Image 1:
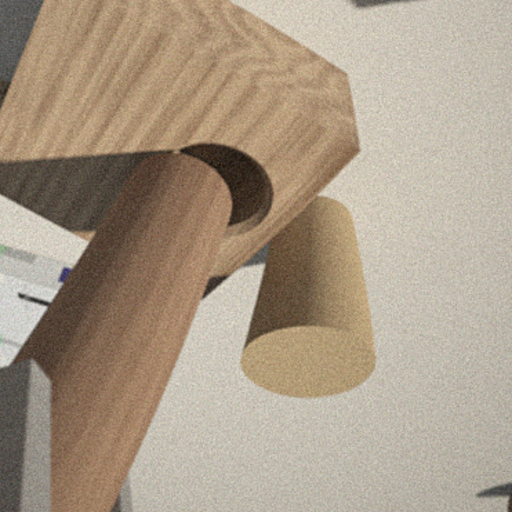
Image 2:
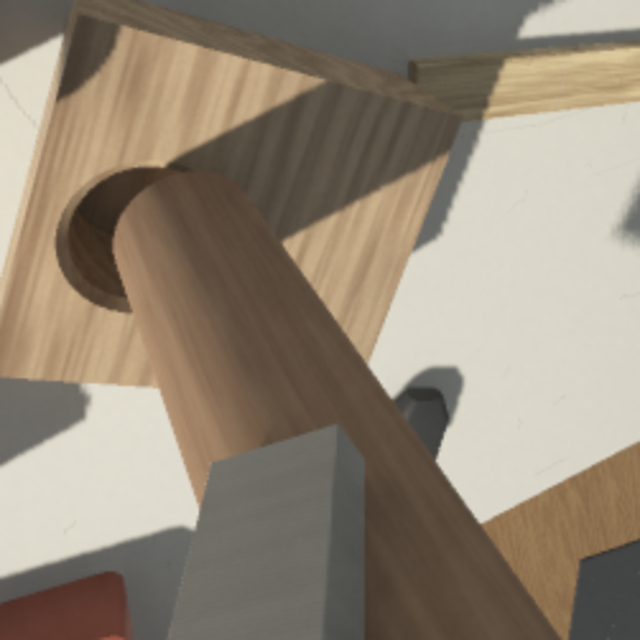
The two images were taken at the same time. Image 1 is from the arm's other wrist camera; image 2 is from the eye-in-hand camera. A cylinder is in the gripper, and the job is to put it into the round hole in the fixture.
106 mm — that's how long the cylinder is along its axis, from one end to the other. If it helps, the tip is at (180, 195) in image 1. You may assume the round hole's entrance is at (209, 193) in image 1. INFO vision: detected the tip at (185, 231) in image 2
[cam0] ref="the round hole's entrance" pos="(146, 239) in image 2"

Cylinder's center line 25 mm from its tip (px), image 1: (147, 265)
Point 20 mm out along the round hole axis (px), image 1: (196, 255)
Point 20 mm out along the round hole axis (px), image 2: (158, 297)
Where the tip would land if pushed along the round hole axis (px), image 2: (183, 227)
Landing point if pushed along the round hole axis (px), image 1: (181, 190)
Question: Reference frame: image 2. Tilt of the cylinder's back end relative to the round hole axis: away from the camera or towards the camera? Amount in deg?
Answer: 5° away
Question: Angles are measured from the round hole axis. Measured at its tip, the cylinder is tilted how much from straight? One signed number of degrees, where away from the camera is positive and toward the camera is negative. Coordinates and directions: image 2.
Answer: -5°
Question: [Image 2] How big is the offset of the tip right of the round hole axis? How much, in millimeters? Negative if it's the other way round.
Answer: 7
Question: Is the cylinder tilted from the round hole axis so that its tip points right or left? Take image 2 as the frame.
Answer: Left
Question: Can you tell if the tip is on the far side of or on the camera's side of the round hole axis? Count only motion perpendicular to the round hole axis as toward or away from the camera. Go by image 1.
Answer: Far side
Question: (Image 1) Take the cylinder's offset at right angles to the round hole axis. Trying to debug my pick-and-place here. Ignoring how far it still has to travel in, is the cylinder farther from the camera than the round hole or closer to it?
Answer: Farther
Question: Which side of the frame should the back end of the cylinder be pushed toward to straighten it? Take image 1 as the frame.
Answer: Right
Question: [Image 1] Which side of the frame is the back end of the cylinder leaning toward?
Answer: Left
